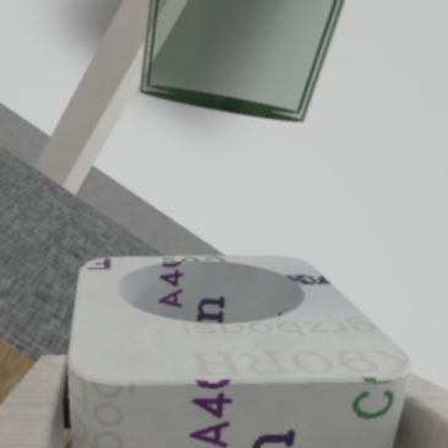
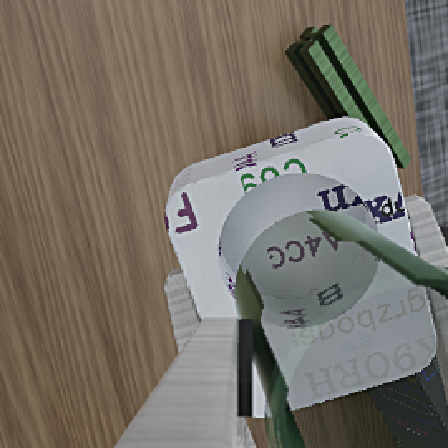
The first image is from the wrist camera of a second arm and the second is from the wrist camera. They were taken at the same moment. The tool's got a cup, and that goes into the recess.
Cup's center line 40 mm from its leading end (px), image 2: (406, 404)
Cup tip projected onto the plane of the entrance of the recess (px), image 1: (208, 280)
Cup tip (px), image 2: (313, 288)
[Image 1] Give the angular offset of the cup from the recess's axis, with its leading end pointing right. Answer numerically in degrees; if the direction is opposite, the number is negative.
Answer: -9.4
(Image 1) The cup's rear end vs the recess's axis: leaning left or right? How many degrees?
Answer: Right, 9.4 degrees
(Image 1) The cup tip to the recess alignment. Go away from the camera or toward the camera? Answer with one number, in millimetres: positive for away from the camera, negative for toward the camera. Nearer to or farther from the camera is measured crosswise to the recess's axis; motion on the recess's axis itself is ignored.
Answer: -3.7
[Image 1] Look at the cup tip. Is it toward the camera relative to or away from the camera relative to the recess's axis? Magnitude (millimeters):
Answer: Away, 3.7 mm
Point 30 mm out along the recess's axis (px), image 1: (221, 100)
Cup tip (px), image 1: (220, 105)
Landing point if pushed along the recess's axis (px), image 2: (297, 235)
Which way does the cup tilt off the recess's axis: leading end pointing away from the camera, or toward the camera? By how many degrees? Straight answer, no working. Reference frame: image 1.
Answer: Away, 0.3 degrees
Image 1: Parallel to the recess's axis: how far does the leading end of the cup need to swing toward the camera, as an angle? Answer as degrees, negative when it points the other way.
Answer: 0.3
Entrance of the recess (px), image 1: (208, 287)
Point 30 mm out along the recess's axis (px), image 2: (316, 311)
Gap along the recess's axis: 29.1 mm
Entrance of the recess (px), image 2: (299, 253)
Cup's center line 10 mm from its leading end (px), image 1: (236, 33)
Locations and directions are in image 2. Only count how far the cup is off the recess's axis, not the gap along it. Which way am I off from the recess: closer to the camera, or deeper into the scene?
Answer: Closer to the camera.
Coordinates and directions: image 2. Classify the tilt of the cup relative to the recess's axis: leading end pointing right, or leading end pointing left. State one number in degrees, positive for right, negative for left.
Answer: -9.2
